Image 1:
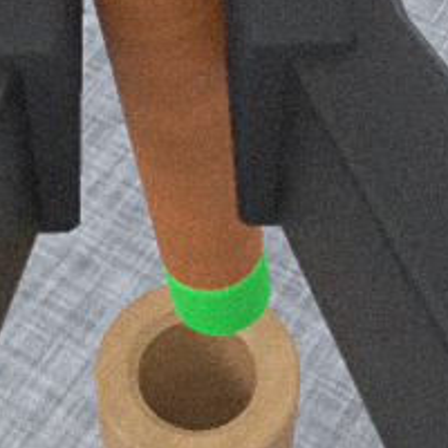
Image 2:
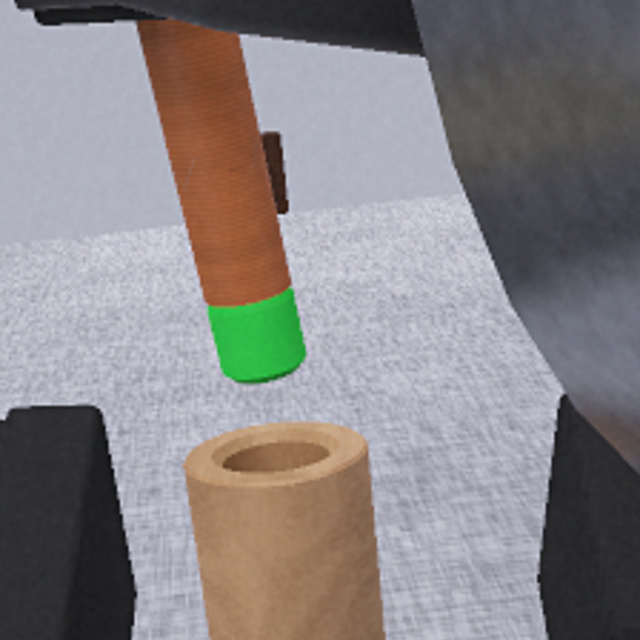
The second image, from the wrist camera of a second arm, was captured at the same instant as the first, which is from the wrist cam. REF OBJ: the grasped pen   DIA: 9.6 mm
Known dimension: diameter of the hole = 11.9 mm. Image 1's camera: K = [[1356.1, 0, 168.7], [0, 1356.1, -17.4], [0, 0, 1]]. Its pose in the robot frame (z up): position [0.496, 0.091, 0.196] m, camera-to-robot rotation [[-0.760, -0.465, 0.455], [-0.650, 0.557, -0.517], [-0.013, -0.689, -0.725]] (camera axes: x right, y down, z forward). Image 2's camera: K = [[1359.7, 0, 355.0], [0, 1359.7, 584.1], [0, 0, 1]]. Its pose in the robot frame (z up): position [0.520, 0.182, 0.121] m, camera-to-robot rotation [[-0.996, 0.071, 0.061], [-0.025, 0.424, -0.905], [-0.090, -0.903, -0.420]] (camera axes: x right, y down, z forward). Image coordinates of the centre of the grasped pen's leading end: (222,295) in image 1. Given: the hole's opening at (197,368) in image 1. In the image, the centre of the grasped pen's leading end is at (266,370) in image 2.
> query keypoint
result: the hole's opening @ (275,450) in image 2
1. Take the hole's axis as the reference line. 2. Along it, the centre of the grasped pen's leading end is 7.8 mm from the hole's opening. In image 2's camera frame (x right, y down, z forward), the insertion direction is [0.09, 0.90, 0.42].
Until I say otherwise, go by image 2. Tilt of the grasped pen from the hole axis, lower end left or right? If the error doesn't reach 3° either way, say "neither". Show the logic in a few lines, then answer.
Lower end at (266,370)
30 mm back along its center line: (201,89)
If it were straight, that would be at (231,82)
The difference has a component of 30.0 px left
At about 9.99 px/mm, that's 30.0 / 9.99 = 3.0 mm
Its back end leans asin(3.0 / 30) = 6° that way, so its lower end points right
Answer: right
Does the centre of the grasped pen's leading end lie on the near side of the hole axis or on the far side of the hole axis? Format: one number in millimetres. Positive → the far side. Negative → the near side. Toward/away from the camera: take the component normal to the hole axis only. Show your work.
Image 2: lower end at (266,370), hole at (275,450)
Image 1: lower end at (222,295), hole at (197,368)
Let g be the gap along the axis, d the offset away from image 2's camera, and s the offset to the right in image 2
s ≈ 0.1 mm
In image 2 it looks 8.8 mm out along the axis: 0.95 g + 0.32 d = 8.8
In image 1 it looks 6.8 mm out along the axis: 0.46 g + 0.74 d - 0.48 s = 6.8
Solving: g = 7.8 mm, d = 4.4 mm
Answer: 4.4
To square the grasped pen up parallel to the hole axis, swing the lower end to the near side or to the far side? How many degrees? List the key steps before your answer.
If it were straight, the grasped pen would be seen about 74° from end-on
It's seen about 70° from end-on
Its back end leans 74 - 70 = 4° to the near side, so its lower end points to the far side
Answer: near side, 4°
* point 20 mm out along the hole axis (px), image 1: (197,259)
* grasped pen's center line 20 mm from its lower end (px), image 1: (197,175)
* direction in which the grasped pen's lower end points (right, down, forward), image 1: [0.14, 0.68, 0.72]
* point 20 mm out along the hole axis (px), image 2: (253,267)
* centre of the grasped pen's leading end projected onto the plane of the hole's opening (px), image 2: (274,437)
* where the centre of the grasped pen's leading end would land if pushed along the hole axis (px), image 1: (221,336)
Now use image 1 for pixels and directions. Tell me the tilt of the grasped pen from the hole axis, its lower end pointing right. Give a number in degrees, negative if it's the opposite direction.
7
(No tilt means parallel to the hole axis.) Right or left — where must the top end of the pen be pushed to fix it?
It must be pushed to the right.
